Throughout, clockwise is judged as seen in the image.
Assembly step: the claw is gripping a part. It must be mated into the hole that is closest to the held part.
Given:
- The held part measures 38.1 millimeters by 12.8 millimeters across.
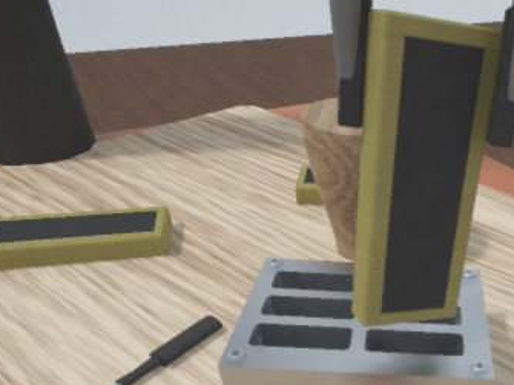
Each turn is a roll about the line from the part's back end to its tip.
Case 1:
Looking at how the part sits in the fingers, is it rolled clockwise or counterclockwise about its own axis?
Counterclockwise
